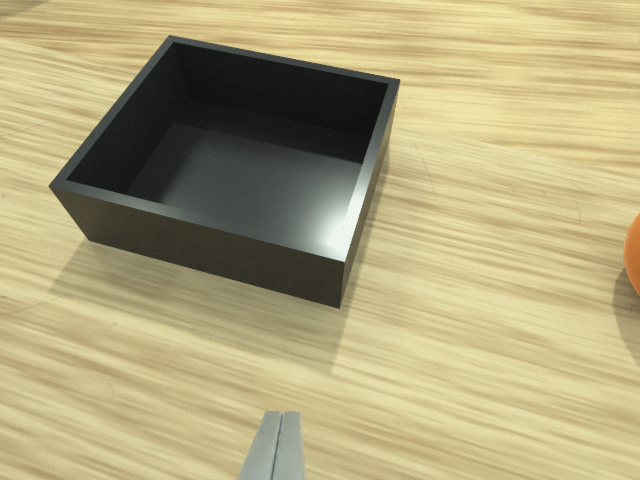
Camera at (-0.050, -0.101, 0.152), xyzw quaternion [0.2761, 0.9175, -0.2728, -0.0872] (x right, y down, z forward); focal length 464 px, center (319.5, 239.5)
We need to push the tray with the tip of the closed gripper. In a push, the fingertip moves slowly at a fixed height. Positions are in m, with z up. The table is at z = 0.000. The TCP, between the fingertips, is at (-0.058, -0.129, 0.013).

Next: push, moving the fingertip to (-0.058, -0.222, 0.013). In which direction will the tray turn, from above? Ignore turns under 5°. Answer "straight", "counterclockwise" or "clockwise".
clockwise

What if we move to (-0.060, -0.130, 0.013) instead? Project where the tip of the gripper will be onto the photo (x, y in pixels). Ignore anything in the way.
(286, 422)

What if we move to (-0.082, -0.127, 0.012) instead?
(354, 388)

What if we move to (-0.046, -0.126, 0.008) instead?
(253, 466)
